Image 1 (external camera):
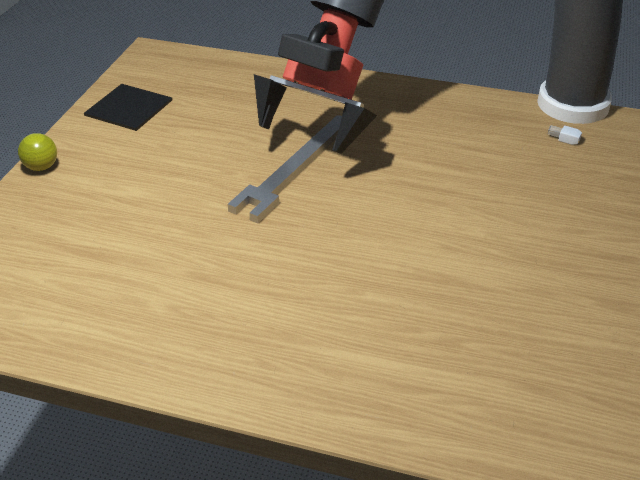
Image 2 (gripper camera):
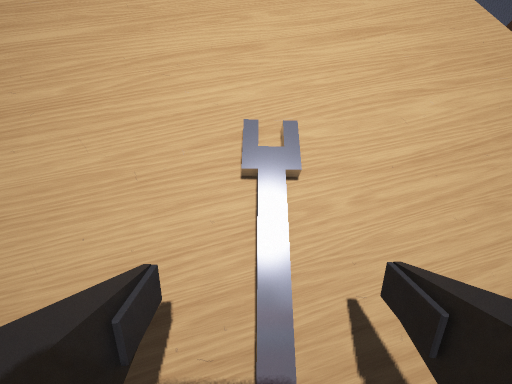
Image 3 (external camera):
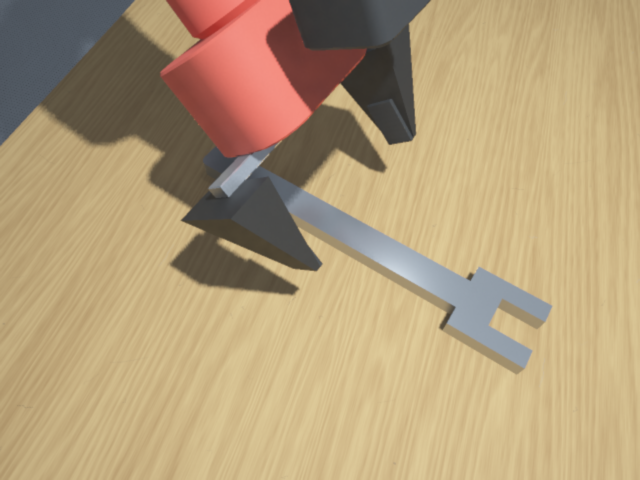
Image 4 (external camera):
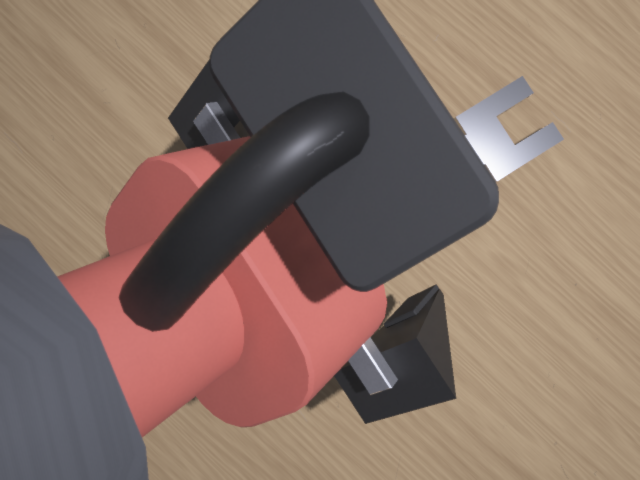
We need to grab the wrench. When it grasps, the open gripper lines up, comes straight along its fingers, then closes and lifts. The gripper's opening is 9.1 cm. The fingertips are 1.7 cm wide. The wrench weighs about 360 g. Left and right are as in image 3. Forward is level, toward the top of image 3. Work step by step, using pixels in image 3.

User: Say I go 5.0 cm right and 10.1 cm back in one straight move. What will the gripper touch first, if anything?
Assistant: Path of the gripper's tip: (359, 198) to (492, 398)
Height above the table: 3.9 cm to 3.9 cm
Nothing is in the way.
Answer: Nothing
